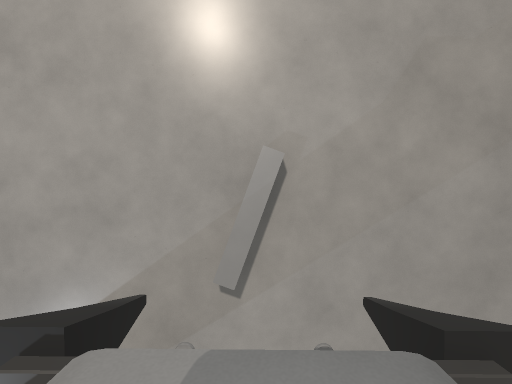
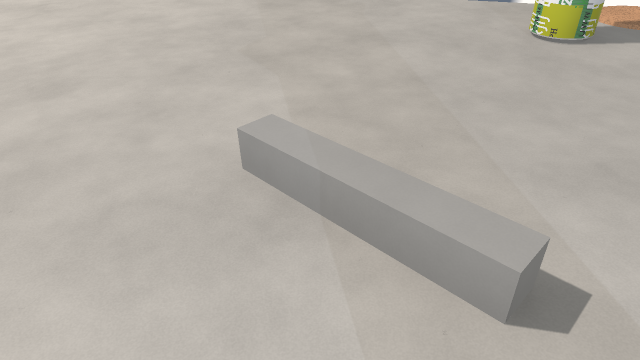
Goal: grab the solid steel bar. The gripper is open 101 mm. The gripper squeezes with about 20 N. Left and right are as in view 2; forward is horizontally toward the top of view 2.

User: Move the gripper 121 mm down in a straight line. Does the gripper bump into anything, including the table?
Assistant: No
